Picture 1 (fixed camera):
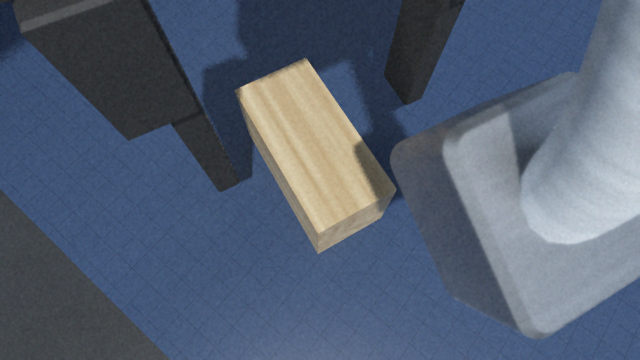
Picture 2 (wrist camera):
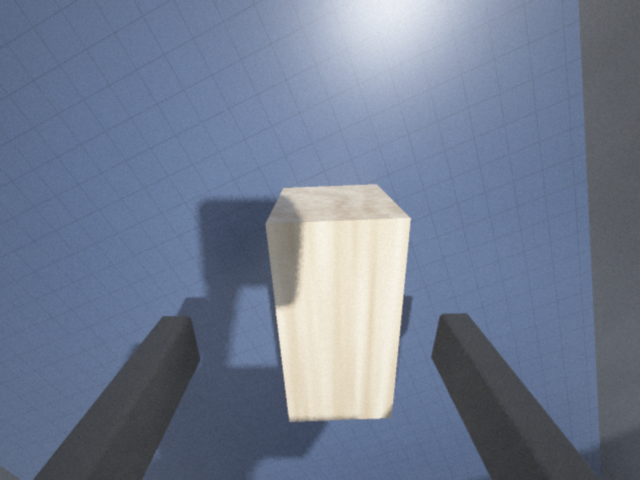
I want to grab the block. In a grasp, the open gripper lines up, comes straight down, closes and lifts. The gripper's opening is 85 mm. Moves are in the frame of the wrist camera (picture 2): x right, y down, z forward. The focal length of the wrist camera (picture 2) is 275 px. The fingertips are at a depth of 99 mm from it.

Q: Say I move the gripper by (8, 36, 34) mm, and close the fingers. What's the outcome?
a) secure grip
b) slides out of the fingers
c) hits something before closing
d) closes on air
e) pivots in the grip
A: d

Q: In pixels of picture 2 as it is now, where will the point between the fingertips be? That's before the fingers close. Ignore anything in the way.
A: (333, 386)

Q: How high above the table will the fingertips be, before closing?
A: 14 mm

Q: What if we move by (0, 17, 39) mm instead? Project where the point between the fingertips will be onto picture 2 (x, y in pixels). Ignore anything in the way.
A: (317, 342)
